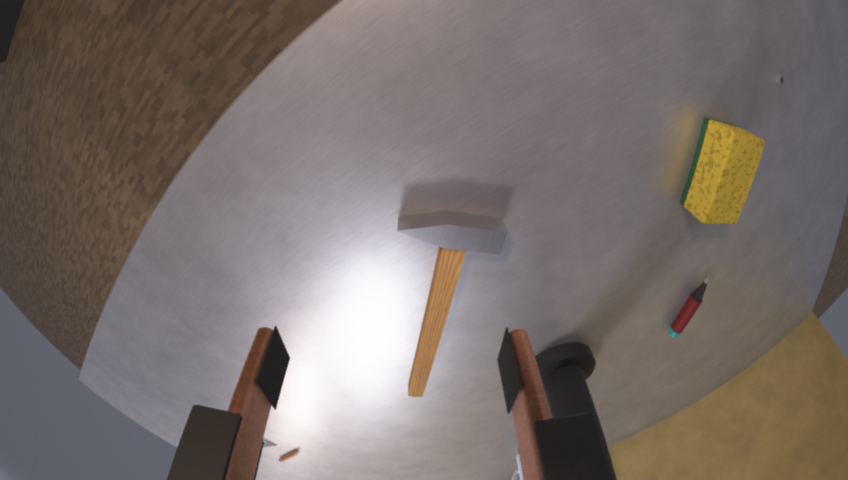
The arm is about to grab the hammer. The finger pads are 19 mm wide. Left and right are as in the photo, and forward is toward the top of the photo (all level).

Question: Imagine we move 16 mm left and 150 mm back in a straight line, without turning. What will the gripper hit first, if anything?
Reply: Nothing
